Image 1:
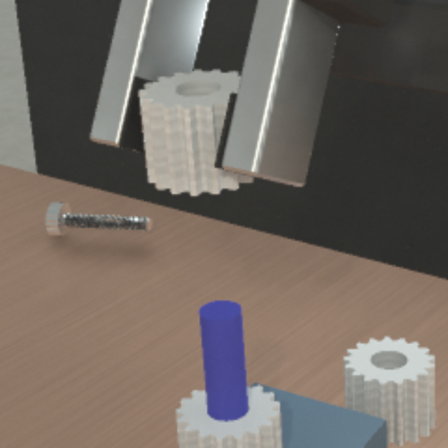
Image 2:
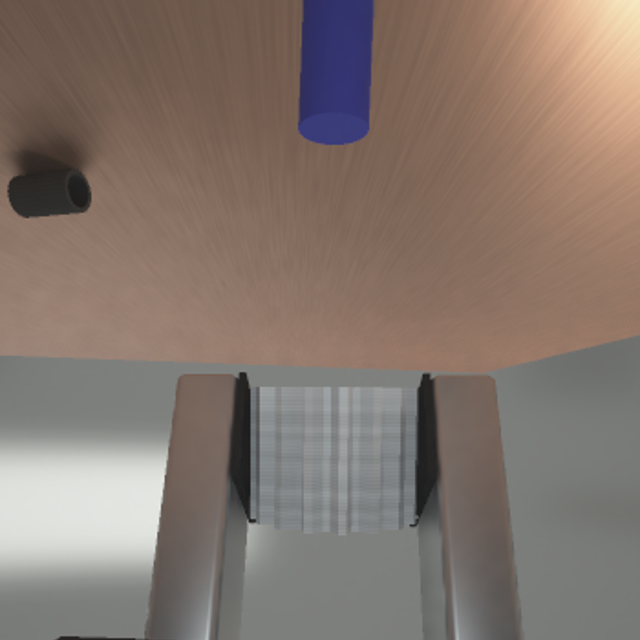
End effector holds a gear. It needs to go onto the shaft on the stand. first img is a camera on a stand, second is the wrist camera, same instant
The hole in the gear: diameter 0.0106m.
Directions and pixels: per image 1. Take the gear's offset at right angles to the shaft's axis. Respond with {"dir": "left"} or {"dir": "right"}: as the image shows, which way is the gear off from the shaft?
{"dir": "left"}
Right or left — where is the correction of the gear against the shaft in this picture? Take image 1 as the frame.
Right
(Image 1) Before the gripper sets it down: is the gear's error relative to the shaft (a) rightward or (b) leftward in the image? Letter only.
b
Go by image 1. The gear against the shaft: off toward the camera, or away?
toward the camera
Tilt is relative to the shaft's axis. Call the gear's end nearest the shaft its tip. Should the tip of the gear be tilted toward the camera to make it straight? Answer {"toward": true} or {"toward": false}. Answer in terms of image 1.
{"toward": true}
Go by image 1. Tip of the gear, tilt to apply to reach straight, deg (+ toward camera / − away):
3°
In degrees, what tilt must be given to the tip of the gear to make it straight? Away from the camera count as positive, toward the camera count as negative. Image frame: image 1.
-3°
